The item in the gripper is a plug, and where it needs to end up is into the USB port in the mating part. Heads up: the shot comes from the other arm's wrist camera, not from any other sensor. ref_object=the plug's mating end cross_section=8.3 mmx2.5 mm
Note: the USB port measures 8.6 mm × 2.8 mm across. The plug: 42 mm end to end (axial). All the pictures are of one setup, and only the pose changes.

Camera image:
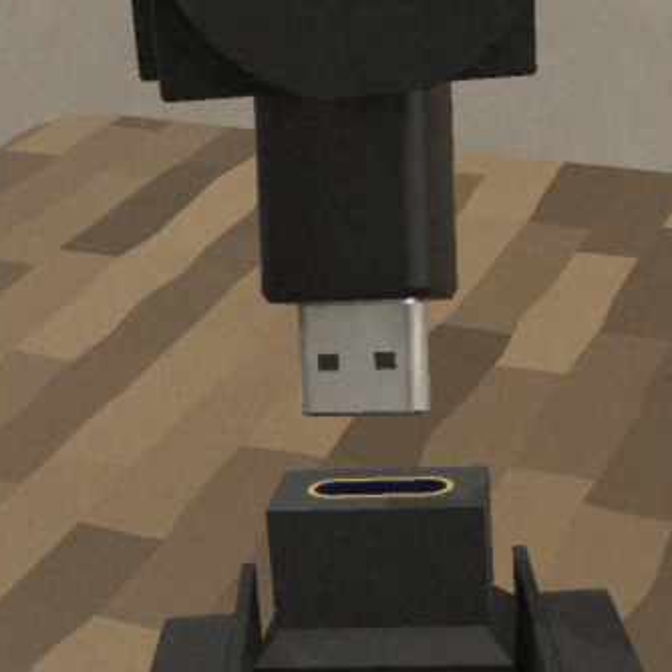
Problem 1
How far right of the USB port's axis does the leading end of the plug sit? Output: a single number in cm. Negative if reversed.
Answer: -0.07
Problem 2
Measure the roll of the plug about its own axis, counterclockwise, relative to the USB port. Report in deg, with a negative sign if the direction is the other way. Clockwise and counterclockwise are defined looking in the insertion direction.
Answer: -11
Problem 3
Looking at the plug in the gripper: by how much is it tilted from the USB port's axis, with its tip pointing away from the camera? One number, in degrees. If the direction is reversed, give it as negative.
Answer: -14
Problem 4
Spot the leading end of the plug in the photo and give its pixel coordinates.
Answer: (364, 415)
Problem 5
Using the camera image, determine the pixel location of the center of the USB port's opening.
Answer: (380, 487)
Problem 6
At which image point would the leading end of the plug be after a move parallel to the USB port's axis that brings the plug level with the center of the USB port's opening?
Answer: (370, 496)
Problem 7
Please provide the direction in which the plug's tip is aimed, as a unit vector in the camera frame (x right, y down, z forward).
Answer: [0.03, 1.00, 0.09]
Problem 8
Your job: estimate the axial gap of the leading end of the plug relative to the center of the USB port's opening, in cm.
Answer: 0.54

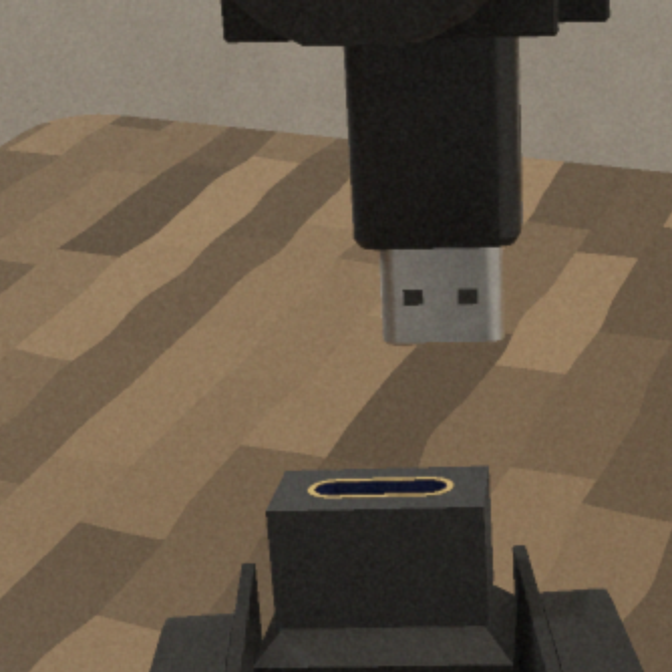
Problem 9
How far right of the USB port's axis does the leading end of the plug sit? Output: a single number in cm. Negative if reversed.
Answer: 0.47
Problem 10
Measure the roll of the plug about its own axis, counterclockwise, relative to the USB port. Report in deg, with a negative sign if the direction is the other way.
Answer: -1
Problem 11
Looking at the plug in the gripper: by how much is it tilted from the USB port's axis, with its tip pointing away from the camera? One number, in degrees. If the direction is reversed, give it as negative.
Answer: -2
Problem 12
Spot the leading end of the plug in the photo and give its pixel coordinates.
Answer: (443, 341)
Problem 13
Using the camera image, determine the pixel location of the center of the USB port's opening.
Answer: (380, 487)
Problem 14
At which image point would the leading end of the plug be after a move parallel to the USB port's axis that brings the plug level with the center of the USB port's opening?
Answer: (448, 439)
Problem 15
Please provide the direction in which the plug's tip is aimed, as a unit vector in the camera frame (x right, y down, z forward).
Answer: [0.04, 0.95, 0.30]
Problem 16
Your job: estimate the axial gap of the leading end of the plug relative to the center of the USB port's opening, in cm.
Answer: 0.70

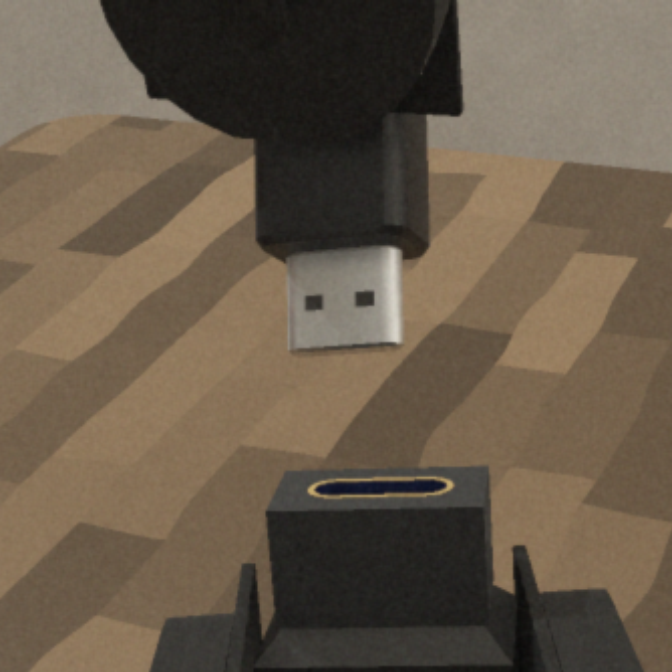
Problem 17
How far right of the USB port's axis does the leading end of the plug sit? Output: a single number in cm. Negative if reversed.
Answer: -0.17
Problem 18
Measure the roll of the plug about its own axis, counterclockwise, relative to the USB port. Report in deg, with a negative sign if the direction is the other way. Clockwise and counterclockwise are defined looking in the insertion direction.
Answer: -10
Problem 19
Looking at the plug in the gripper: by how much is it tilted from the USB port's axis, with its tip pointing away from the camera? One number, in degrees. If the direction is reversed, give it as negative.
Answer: -24
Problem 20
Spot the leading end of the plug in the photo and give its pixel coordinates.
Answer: (346, 351)
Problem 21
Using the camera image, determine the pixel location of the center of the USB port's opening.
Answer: (380, 487)
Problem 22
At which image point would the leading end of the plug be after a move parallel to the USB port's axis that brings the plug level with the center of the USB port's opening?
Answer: (352, 438)
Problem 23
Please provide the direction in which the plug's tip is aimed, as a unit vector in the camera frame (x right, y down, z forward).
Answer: [0.03, 1.00, -0.09]
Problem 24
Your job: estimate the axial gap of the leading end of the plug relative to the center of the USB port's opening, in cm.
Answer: 0.62
